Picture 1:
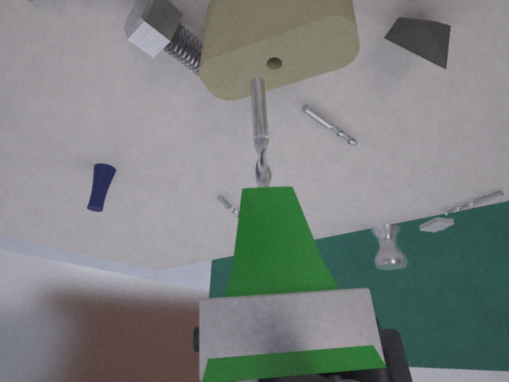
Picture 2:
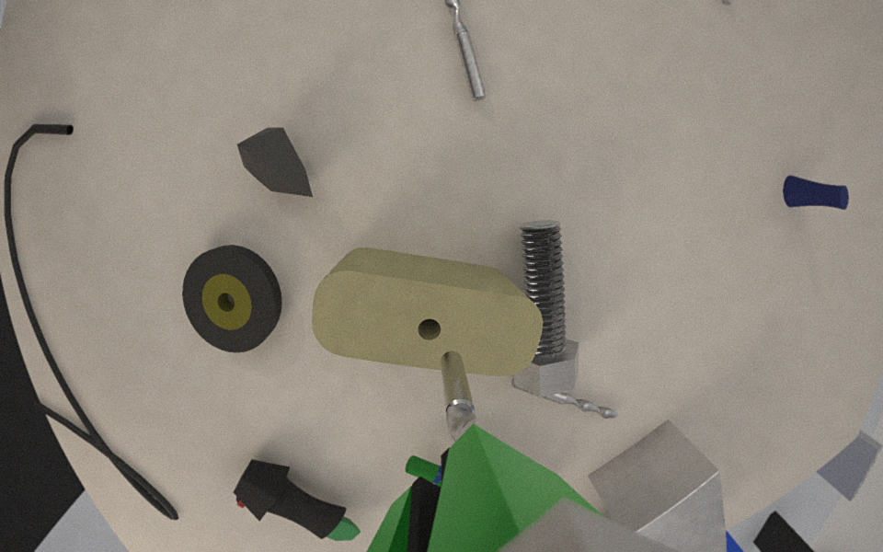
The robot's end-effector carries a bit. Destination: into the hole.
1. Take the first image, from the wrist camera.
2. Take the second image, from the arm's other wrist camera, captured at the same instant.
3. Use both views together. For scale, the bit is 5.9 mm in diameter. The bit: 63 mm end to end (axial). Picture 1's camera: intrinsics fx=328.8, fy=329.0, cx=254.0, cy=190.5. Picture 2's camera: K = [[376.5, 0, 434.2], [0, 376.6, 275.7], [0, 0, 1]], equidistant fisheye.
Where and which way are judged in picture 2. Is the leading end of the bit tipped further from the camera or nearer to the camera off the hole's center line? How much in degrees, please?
Further, 4°
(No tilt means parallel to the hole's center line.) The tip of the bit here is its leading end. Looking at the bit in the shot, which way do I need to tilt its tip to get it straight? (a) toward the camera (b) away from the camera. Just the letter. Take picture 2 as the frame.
a
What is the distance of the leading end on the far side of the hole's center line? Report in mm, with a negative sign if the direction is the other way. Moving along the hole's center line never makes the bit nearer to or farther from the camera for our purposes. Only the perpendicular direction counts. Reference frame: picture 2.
5.6
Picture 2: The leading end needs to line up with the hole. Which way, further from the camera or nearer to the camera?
Nearer
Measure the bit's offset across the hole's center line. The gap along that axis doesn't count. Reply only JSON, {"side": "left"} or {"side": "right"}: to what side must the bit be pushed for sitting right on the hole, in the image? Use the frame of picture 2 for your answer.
{"side": "left"}
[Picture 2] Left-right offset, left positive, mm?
-4.4 mm
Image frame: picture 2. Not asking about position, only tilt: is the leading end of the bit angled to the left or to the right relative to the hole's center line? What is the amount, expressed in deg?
Right, 1°
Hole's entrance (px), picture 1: (274, 63)
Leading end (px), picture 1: (257, 81)
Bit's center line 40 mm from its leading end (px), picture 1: (263, 168)
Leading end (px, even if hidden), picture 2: (451, 360)
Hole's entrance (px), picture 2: (429, 329)
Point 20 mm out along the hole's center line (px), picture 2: (433, 359)
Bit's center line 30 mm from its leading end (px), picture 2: (461, 417)
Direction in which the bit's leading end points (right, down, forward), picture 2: [-0.02, -0.16, 0.99]
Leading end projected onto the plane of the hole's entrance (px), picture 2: (447, 344)
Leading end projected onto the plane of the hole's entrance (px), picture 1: (257, 61)
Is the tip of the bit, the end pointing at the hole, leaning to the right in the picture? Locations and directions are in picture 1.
No
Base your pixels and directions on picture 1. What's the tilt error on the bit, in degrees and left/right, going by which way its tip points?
4° left
